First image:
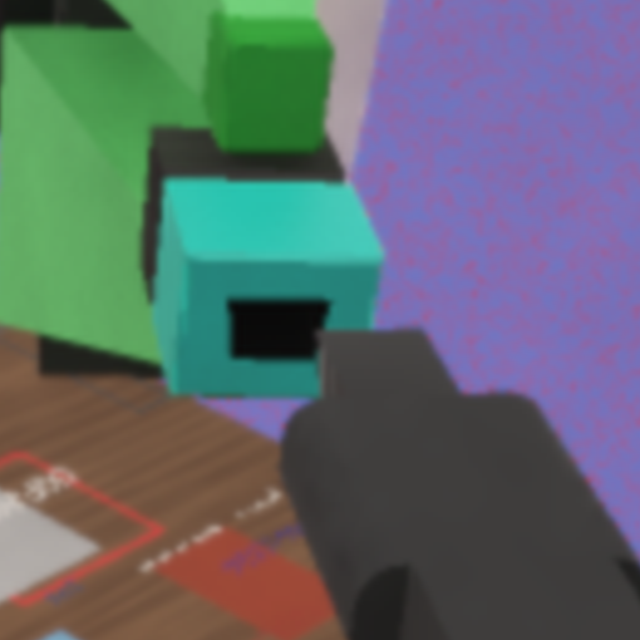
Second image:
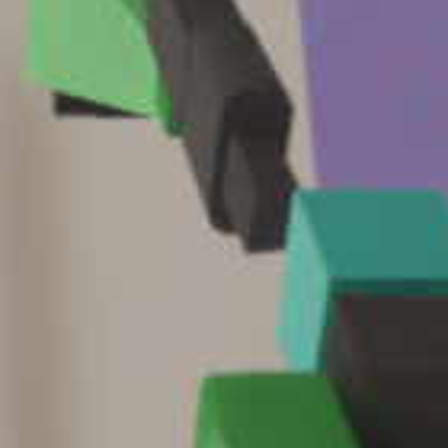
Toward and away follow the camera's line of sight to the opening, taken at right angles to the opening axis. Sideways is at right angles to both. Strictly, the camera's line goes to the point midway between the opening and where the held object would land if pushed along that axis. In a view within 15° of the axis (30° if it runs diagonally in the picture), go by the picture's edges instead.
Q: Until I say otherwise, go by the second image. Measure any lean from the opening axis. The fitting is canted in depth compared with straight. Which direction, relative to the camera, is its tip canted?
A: Toward the camera
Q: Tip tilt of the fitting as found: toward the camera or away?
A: As found, the tip is tilted 2° toward the camera.
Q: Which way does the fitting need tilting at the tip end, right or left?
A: Left
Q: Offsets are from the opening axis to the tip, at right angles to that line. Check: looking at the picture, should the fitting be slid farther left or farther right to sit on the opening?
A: Farther right
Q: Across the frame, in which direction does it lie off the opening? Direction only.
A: left
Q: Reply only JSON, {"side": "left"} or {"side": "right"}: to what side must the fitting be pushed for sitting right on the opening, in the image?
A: {"side": "right"}
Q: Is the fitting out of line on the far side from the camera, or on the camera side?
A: On the far side from the camera, 1.5 mm.
